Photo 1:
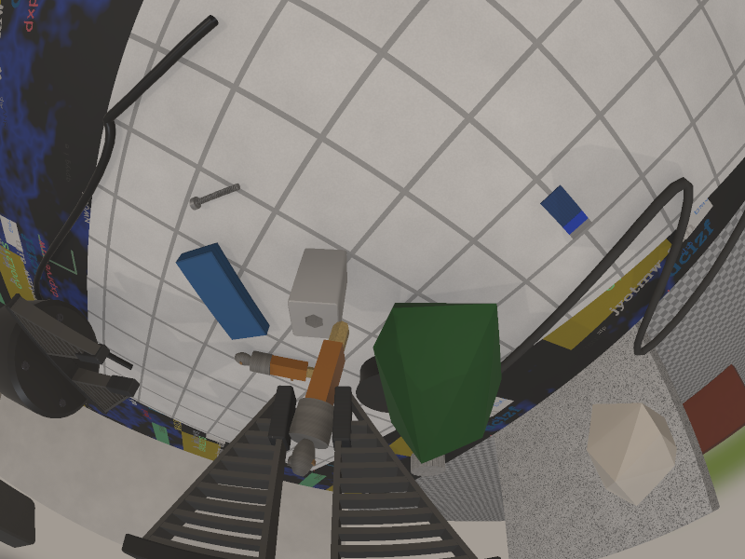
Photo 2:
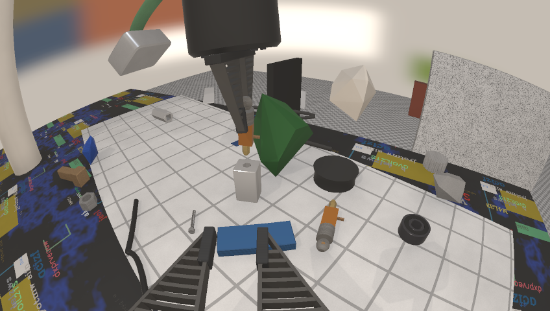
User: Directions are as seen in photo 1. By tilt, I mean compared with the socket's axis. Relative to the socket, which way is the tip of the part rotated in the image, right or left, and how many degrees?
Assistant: Right, 7 degrees
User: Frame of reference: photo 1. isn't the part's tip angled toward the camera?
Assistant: yes
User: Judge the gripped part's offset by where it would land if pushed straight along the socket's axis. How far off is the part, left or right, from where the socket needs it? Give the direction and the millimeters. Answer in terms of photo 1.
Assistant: 11.2 mm right
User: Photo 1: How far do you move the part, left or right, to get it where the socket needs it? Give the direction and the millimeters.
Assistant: 11.2 mm left
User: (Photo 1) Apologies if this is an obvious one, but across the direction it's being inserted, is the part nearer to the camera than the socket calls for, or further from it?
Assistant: nearer
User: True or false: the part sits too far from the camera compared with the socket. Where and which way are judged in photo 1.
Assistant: False
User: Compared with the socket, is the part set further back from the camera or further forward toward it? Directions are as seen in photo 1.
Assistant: Further forward
